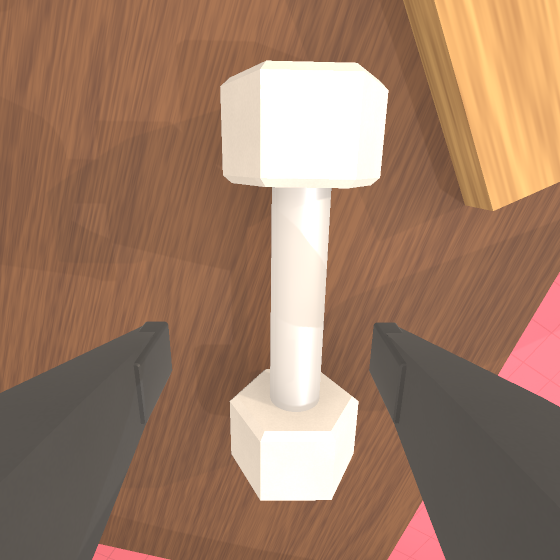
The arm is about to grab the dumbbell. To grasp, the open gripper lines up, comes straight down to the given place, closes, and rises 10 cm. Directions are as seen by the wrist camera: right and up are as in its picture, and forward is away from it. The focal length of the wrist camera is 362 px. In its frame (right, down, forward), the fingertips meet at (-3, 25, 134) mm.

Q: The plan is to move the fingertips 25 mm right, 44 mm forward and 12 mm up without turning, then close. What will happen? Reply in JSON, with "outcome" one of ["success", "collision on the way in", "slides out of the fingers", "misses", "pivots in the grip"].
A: {"outcome": "success"}

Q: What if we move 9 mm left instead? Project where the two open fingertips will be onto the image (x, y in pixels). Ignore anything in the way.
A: (146, 347) and (347, 347)

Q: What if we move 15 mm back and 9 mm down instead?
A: (156, 383) and (382, 383)
